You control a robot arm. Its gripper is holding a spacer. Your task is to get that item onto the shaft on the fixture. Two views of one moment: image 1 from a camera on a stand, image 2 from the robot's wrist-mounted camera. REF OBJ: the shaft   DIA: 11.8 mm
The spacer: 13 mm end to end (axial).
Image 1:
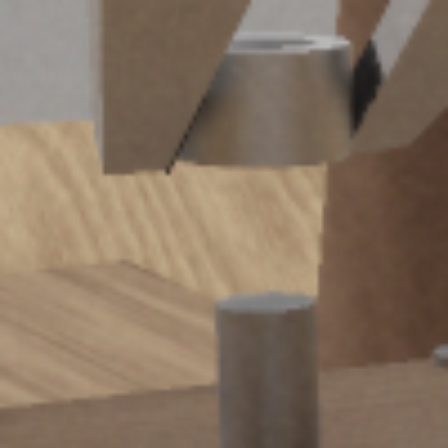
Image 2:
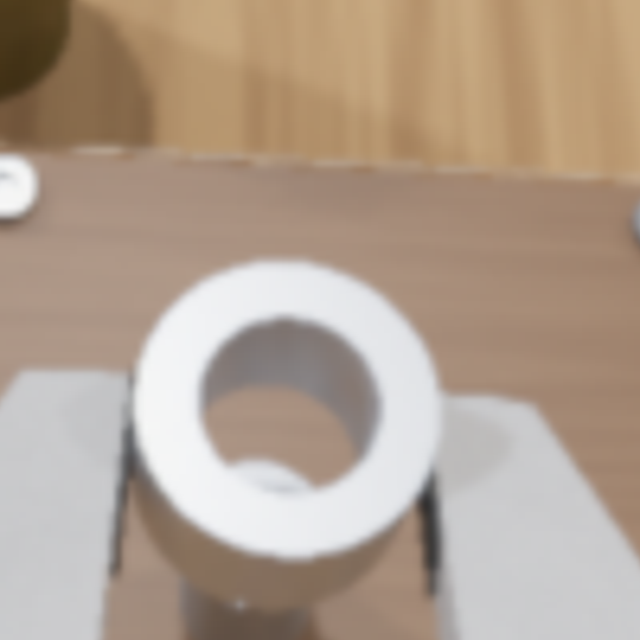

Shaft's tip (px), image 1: (265, 302)
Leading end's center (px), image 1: (261, 157)
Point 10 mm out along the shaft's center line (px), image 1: (262, 217)
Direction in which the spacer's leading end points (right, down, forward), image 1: [0.01, 0.98, 0.21]
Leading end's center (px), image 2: (269, 469)
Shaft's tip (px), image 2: (256, 535)
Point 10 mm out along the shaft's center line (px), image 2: (263, 497)
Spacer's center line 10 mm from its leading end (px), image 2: (284, 420)
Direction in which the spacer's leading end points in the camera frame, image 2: [-0.10, 0.56, 0.82]
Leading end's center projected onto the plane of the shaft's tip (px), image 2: (257, 536)
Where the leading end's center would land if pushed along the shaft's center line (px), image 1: (266, 302)
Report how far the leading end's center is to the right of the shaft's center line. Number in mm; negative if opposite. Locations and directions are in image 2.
0.0
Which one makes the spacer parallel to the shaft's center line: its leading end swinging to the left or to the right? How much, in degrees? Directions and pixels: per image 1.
Right, 1°
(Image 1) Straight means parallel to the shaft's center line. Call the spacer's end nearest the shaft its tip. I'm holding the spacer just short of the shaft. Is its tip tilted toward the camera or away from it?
Toward the camera.
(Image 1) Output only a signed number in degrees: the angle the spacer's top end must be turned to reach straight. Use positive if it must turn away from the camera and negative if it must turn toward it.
-3
